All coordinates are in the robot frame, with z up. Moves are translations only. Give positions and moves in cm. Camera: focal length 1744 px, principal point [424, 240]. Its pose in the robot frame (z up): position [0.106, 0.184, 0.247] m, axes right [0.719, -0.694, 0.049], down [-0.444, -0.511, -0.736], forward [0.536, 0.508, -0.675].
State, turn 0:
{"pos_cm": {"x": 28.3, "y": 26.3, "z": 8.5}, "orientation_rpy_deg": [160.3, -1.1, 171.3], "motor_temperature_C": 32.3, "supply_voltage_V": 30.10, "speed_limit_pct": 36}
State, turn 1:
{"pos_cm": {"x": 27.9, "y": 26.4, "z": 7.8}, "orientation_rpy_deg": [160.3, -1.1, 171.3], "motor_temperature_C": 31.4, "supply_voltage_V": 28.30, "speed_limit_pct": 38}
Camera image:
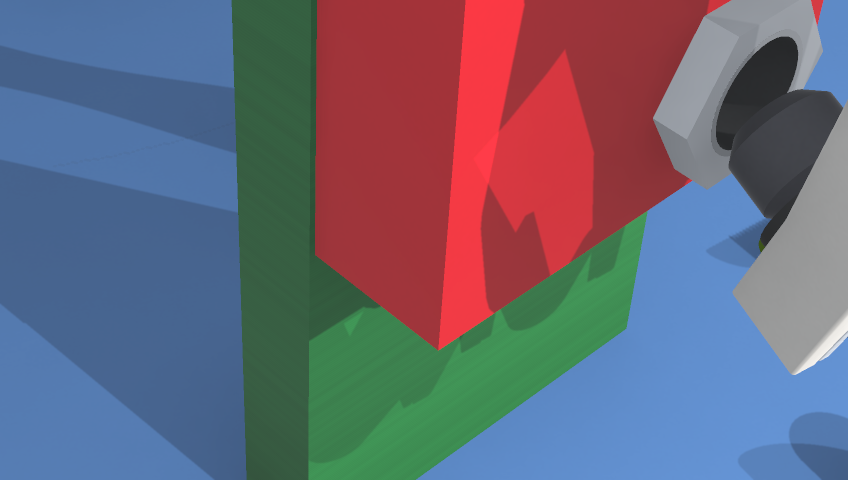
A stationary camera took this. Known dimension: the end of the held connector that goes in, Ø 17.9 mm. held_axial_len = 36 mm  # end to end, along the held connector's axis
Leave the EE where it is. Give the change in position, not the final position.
{"x": 0.0, "y": 0.0, "z": 0.0}
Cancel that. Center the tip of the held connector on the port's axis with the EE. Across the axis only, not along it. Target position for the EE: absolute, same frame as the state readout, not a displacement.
{"x": 28.1, "y": 26.4, "z": 7.9}
